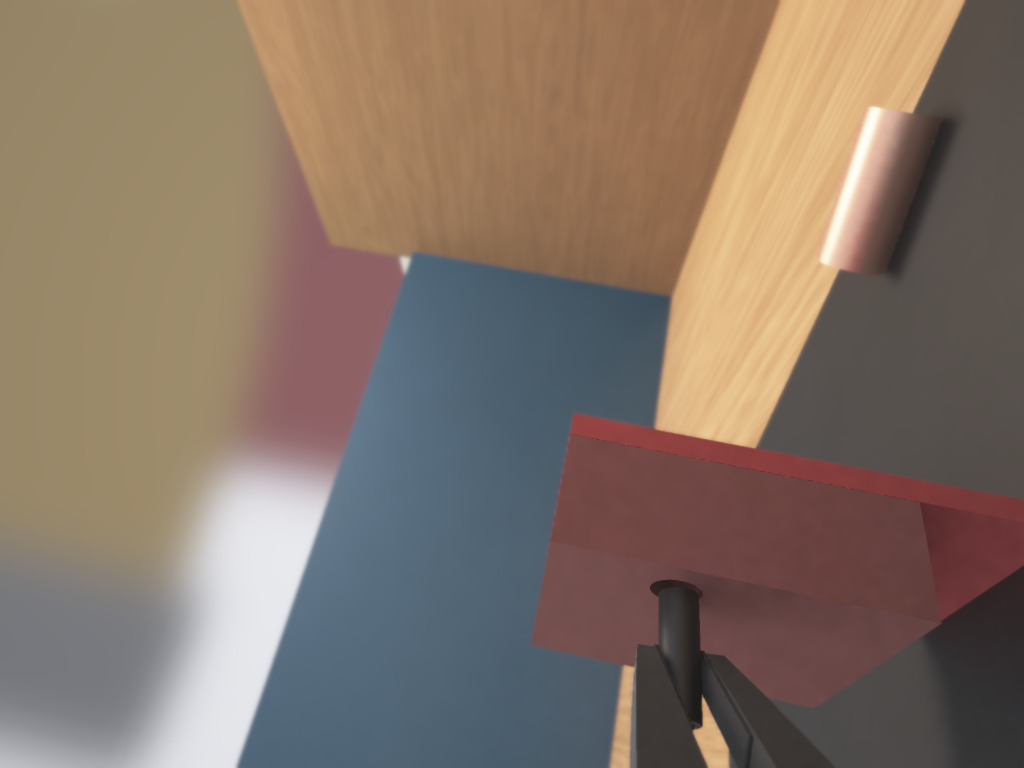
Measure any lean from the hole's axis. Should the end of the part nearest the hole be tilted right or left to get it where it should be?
right
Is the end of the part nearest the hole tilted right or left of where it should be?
left
